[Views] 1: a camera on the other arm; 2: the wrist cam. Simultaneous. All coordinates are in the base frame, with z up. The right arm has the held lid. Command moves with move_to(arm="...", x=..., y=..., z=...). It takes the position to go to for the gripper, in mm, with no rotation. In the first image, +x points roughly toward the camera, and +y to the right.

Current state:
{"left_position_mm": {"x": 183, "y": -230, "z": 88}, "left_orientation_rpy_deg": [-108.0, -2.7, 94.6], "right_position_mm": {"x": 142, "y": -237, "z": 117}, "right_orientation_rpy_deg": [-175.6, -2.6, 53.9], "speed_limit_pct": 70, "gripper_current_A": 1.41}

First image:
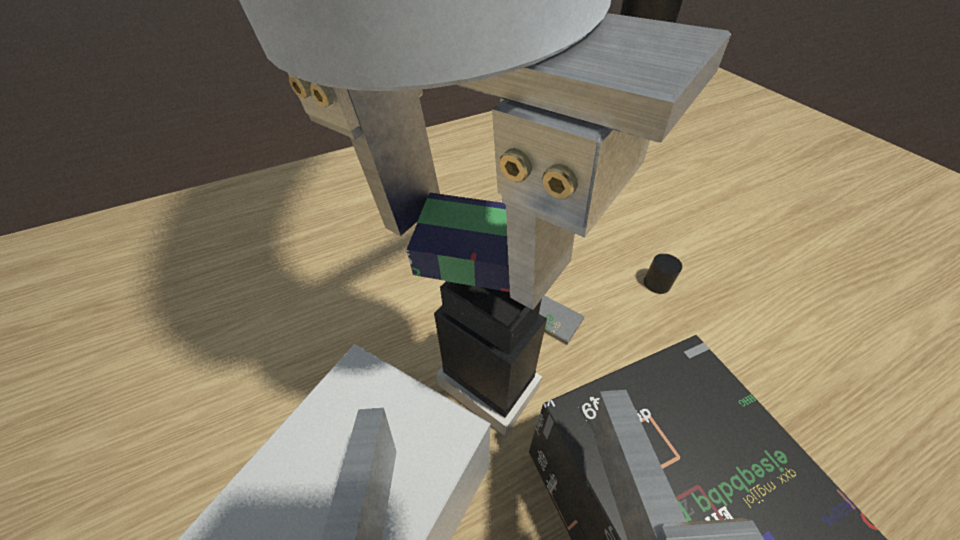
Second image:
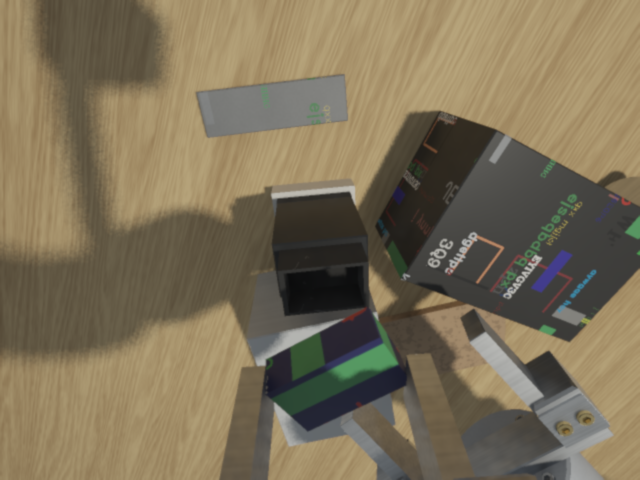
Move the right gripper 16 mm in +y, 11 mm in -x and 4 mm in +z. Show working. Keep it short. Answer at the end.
Now at {"x": 142, "y": -237, "z": 117}
Move by {"x": -11, "y": 16, "z": 4}
x: 142 - 11 = 131
y: -237 + 16 = -221
z: 117 + 4 = 121
Final answer: move_to(arm="right", x=131, y=-221, z=121)
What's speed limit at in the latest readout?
70%
